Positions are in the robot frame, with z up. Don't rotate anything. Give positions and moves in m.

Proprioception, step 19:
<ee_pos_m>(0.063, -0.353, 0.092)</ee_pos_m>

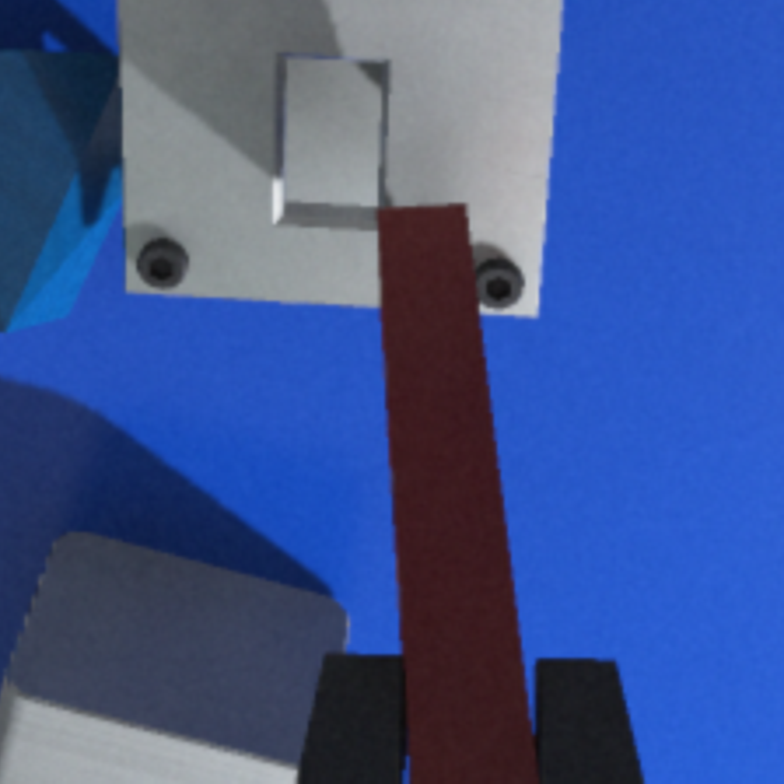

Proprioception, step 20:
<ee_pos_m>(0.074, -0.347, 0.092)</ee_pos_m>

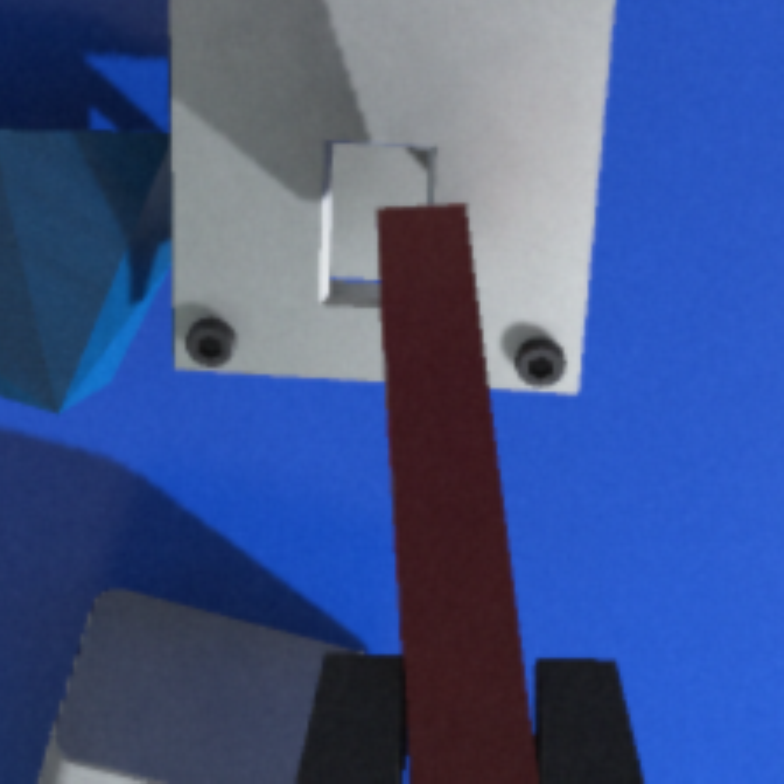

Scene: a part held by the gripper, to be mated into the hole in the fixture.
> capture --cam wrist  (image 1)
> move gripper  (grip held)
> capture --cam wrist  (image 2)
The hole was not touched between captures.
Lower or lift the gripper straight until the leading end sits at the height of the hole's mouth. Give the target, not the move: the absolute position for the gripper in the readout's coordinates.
(0.074, -0.347, 0.082)

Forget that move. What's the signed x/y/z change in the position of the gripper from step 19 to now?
(0.011, 0.006, 0.000)
